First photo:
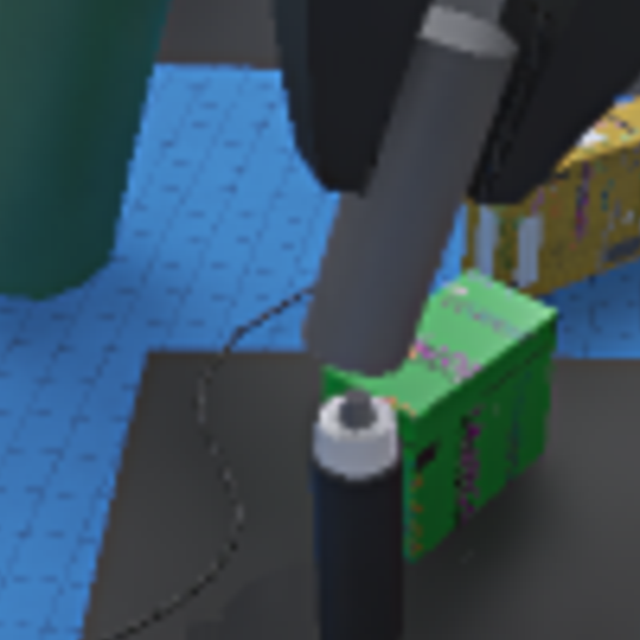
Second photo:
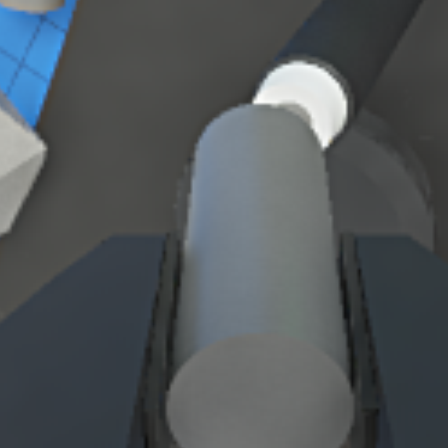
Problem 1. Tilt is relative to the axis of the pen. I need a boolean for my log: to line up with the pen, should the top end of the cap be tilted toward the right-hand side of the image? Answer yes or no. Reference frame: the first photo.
no
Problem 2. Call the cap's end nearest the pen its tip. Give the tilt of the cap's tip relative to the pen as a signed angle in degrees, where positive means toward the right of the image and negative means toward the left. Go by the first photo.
-16°
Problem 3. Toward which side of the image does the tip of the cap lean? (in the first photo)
Left
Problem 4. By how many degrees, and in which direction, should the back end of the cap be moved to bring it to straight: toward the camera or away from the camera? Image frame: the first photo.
6°, toward the camera
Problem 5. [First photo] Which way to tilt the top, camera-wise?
Toward the camera.
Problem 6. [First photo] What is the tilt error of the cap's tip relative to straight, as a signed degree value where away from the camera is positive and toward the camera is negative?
-6°
